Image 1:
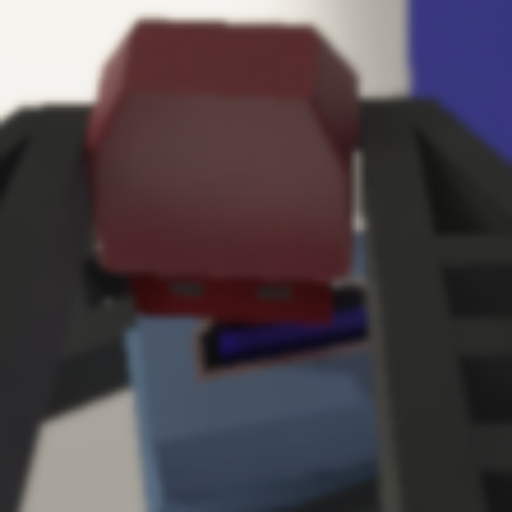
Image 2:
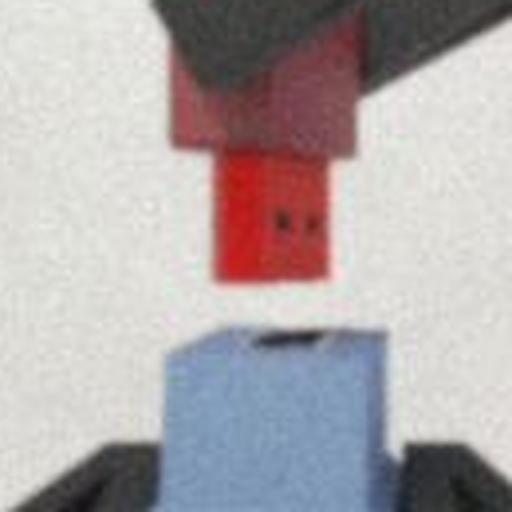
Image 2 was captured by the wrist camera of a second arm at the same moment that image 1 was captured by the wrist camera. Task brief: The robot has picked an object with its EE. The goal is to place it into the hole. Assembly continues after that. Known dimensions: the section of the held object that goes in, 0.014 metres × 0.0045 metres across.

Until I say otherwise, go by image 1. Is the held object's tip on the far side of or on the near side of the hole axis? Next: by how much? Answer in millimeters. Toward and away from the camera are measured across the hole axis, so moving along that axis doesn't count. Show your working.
Image 1: leading end at [235, 294], hole at [295, 324]
Image 2: leading end at [268, 283], hole at [288, 339]
Let g be the gap along the axis, d the offset away from image 1's camera, and s the offset to the right in image 1
s ≈ -4.1 mm
In image 1 it looks 2.5 mm out along the axis: 0.47 g + 0.88 d + 0.03 s = 2.5
In image 2 it looks 3.9 mm out along the axis: 1.0 g + 0.02 d + 0.09 s = 3.9
Solving: g = 4.3 mm, d = 0.7 mm
Answer: 0.7 mm to the far side

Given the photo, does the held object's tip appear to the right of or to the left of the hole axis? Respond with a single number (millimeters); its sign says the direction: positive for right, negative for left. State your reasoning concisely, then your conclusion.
Leading end at [235, 294], hole at [295, 324]
Gap along the axis ≈ 4.3 mm
Pushed straight in, it lands at [239, 323]
Its miss has a component of 55.8 px left
Scale that way ≈ 13.56 px/mm
Offset = 55.8 / 13.56 = 4.1 mm
Answer: -4.1

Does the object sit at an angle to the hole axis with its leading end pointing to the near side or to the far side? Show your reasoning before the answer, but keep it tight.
Leading end at [235, 294]
20 mm back along its center line: [225, 128]
If it were straight, that would be at [216, 137]
The difference has a component of 7.7 px to the far side
At about 13.16 px/mm, that's 7.7 / 13.16 = 0.6 mm
Its rear end leans asin(0.6 / 20) = 2° that way, so its leading end points to the near side
Answer: Near side

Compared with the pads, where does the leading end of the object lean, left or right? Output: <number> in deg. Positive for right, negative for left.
0

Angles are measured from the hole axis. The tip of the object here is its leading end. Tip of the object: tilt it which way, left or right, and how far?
2° to the right

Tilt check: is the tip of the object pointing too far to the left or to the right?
left

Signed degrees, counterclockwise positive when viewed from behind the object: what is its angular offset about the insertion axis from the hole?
-14

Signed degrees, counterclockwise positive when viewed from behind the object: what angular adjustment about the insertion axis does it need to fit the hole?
+14
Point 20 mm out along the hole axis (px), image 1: [284, 175]
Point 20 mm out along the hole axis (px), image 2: [293, 67]
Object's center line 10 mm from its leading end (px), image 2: [268, 142]
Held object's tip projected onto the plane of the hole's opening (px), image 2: [267, 344]
